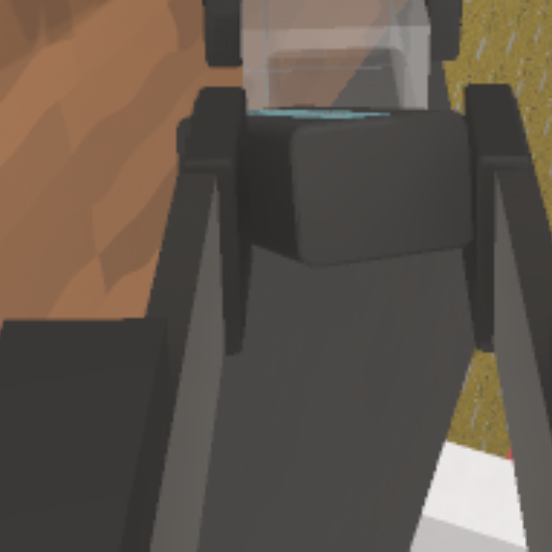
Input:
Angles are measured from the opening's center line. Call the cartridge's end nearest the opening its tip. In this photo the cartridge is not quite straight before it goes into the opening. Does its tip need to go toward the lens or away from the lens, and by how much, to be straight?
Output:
Toward the lens, 33°
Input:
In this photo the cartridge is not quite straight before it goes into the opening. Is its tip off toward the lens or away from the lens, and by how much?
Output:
Away from the lens, 33°
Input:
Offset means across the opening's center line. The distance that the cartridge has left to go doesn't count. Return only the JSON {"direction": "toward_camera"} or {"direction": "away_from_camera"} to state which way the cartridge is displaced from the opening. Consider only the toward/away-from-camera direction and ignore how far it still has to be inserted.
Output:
{"direction": "away_from_camera"}
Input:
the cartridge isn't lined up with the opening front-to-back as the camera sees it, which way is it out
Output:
back, away from the camera
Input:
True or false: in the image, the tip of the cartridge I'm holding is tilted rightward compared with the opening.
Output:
False
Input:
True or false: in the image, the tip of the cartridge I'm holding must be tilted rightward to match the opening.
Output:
True
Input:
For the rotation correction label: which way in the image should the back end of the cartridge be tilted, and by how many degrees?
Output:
Left, 17°
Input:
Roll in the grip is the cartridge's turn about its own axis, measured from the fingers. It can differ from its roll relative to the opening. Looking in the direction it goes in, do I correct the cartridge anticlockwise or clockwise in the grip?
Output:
clockwise
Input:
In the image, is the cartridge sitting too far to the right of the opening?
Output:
No
